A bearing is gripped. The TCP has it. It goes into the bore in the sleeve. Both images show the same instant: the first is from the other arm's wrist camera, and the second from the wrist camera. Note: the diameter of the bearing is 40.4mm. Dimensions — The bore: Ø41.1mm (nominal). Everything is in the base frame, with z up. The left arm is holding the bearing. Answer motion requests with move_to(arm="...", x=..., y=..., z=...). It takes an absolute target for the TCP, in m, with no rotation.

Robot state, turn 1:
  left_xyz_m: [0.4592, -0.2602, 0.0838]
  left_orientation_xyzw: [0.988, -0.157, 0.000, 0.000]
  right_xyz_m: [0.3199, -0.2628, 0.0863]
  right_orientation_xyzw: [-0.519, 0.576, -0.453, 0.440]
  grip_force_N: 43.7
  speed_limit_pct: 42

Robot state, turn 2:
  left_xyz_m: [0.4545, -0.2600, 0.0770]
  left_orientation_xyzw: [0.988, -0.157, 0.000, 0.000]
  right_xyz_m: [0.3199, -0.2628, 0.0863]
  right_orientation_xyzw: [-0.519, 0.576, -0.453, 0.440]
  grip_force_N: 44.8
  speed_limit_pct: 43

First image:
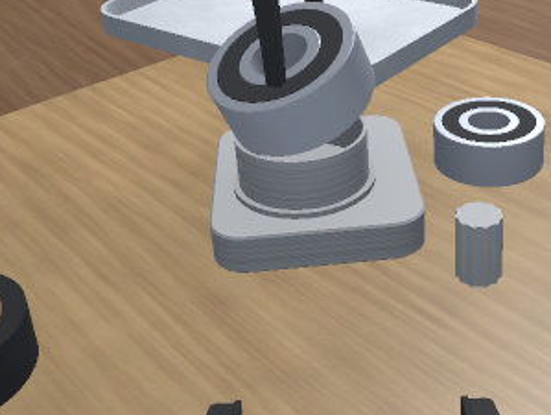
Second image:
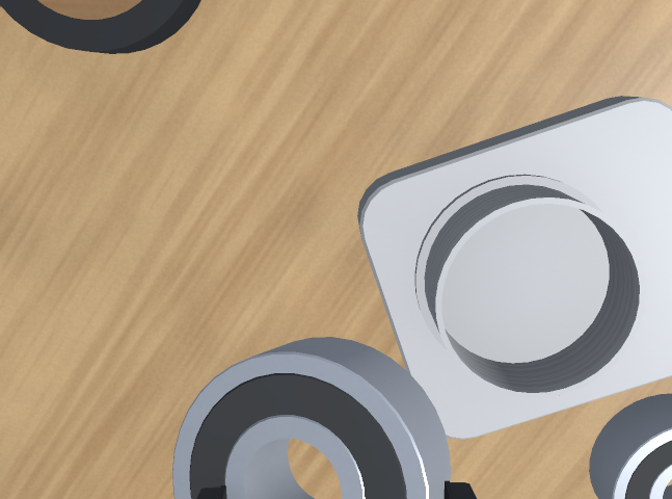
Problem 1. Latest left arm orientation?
[0.988, -0.157, 0.000, 0.000]
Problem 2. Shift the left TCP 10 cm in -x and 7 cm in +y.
move_to(arm="left", x=0.3545, y=-0.1900, z=0.0770)
